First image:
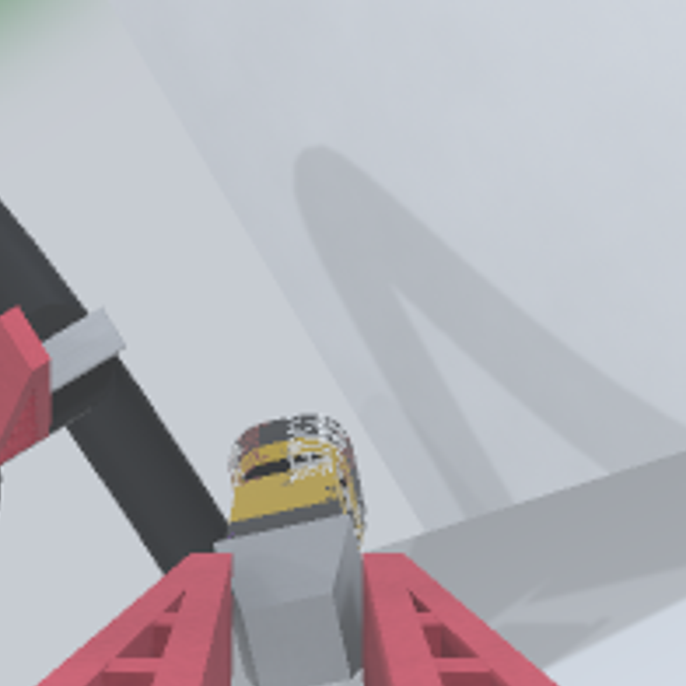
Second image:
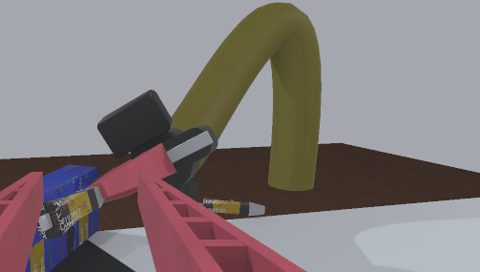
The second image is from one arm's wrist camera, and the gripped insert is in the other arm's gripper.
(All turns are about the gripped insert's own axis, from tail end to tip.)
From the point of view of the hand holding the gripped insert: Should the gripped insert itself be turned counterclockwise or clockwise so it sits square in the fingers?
Clockwise
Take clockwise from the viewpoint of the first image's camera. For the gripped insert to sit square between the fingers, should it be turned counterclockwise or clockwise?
Clockwise
